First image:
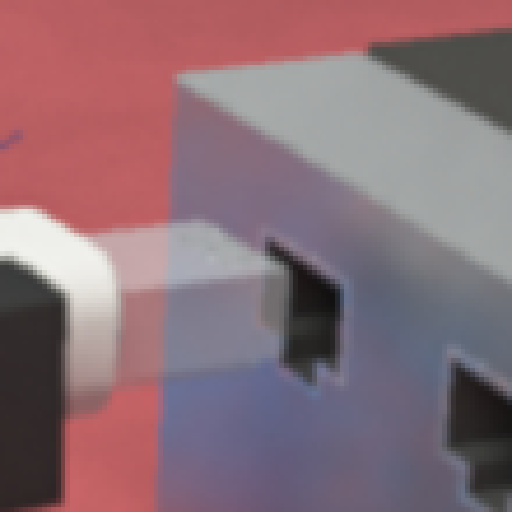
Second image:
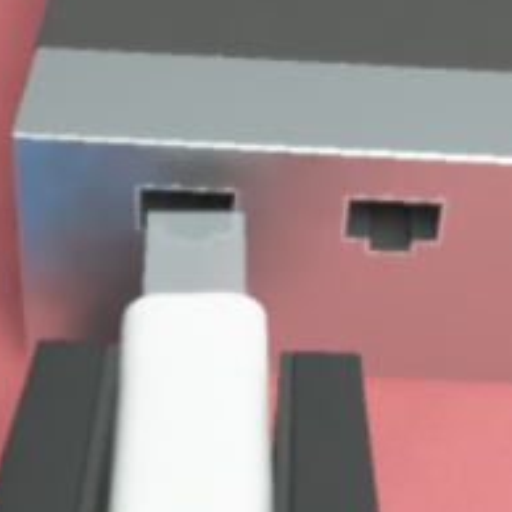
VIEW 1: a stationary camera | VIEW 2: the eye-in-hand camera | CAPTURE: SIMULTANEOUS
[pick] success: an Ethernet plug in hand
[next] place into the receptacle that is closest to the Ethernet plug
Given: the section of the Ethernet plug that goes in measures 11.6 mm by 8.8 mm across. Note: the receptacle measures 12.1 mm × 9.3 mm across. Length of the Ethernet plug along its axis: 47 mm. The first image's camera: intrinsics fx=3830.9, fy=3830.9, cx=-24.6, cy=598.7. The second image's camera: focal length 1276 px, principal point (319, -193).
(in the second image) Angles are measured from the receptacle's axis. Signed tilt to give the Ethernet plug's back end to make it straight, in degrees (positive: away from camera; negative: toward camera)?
+3°
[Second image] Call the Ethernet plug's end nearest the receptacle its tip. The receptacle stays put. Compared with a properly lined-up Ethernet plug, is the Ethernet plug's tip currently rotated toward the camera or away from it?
The tip is rotated 3° away from the camera.
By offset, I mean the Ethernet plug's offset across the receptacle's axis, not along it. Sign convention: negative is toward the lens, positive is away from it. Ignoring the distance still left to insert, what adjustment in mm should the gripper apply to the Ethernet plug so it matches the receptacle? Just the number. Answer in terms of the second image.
2.8
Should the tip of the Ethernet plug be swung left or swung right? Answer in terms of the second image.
It should be swung right.
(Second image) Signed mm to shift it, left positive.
1.4 mm
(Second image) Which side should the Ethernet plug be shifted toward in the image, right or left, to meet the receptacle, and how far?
Left, 1.4 mm
